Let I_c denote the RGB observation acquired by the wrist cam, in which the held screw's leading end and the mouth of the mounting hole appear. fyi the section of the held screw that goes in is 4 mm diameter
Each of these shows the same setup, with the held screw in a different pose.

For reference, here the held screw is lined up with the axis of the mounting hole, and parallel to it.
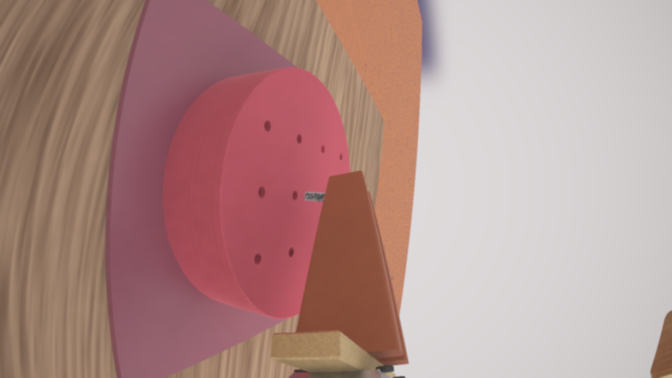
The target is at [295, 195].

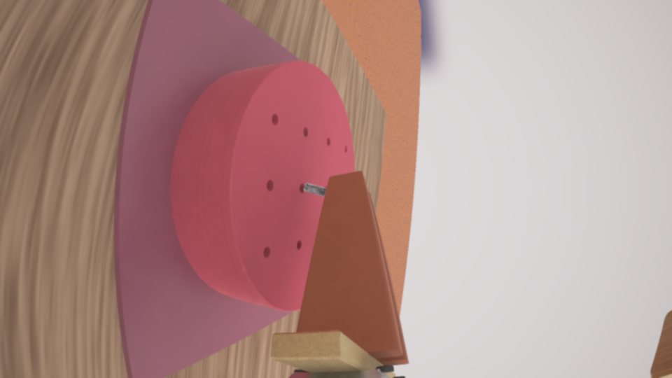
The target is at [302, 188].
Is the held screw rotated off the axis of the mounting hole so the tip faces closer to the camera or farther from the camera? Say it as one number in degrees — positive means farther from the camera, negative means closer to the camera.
4
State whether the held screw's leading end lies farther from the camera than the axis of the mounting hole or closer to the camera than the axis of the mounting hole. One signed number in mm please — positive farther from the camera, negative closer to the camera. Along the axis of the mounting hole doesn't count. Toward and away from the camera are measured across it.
-0.9
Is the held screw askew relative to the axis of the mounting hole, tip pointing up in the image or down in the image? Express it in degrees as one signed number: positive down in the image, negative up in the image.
-11
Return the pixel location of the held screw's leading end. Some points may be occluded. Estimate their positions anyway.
[306, 187]
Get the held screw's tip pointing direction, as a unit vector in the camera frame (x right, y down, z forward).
[-0.87, -0.23, 0.44]
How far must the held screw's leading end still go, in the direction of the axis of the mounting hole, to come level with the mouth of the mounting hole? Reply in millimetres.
2.5 mm

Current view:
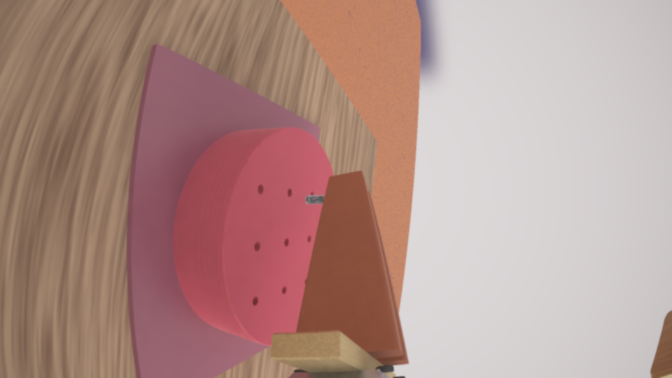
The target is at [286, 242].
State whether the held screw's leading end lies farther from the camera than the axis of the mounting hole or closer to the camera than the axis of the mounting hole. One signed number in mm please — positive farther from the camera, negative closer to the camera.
-19.6
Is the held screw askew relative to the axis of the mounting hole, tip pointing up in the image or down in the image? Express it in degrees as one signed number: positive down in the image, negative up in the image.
4
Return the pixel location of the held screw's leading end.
[306, 199]
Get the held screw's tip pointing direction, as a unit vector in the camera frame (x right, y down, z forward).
[-0.93, 0.03, 0.36]
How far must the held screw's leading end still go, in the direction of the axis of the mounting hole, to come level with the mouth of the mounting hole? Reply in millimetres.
19.8 mm

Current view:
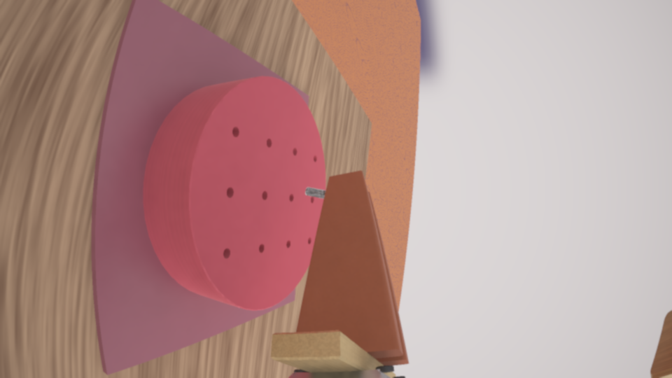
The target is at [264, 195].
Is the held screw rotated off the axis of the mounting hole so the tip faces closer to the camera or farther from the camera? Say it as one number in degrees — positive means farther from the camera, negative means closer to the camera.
6
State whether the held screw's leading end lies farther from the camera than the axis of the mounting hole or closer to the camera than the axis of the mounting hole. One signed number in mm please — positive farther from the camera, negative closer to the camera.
-0.5
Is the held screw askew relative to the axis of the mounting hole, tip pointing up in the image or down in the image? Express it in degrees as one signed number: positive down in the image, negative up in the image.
-7
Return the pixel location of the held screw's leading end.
[307, 191]
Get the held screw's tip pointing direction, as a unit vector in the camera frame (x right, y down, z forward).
[-0.86, -0.15, 0.48]
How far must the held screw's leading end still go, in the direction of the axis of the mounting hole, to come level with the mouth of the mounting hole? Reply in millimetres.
23.8 mm
